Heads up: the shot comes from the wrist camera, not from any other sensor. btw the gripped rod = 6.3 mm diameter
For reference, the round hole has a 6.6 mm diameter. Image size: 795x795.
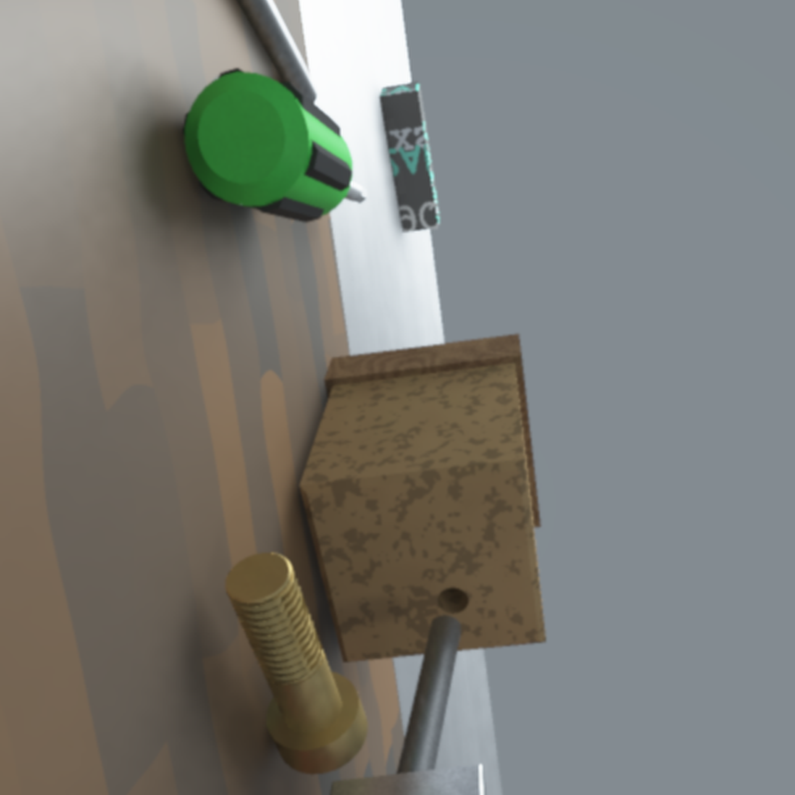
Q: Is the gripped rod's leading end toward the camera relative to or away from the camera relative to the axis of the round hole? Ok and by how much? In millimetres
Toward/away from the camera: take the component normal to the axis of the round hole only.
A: 0.2 mm away
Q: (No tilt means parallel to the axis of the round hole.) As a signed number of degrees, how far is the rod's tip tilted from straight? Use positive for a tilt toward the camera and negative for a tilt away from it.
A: +6°
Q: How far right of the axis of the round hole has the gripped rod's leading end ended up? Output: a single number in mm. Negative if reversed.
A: -1.2
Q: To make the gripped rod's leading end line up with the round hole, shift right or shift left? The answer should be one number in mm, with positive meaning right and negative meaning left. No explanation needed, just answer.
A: 1.2
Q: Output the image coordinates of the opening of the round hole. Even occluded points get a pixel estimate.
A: [452, 600]
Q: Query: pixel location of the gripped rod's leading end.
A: [446, 626]
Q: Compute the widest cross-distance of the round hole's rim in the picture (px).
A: 32
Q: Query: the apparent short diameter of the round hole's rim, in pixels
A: 26
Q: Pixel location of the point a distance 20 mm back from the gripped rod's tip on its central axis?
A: [430, 699]
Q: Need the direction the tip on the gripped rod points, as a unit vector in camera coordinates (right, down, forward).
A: [0.14, -0.57, 0.81]
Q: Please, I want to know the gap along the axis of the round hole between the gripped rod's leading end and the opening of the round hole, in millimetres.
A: 9.0
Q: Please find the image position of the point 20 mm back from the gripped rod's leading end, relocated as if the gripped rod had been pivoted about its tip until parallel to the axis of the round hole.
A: [443, 691]
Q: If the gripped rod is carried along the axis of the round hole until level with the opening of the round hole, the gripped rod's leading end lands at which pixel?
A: [447, 601]
